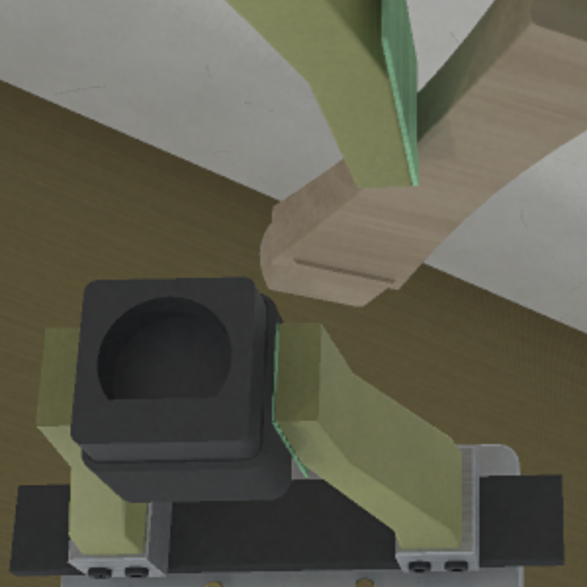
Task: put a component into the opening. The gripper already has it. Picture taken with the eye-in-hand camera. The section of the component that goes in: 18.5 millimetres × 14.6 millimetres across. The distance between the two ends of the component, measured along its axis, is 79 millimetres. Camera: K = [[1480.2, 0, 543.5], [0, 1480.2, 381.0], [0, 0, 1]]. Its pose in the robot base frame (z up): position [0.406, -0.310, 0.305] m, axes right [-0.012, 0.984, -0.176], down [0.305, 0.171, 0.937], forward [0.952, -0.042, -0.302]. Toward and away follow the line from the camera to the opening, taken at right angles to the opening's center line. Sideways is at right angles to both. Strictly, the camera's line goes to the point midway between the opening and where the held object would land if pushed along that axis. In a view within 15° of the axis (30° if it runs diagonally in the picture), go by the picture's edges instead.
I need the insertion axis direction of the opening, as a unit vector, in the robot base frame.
[1.00, 0.03, 0.03]
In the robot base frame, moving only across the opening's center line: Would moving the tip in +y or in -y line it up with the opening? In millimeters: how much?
22.7 mm -y
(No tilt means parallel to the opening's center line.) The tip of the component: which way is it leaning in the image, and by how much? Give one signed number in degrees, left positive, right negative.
28°
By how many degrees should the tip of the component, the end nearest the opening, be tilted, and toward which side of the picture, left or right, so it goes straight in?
28° to the right
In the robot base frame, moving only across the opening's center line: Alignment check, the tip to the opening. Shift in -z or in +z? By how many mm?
14.6 mm +z
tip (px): [315, 267]
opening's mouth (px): [164, 358]
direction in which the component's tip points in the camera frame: [-0.53, 0.29, 0.80]
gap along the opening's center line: 11.4 mm
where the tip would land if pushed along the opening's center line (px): [326, 296]
